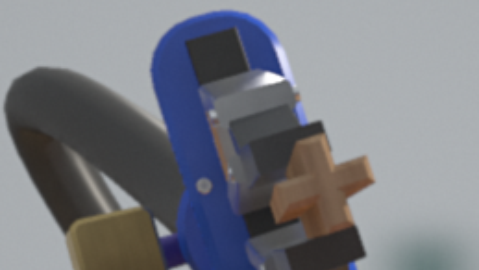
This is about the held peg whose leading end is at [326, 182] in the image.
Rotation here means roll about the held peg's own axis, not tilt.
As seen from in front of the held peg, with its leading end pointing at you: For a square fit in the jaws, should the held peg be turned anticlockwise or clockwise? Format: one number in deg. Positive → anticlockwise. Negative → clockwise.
0
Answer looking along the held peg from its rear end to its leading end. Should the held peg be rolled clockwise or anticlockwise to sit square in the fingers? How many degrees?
0 degrees
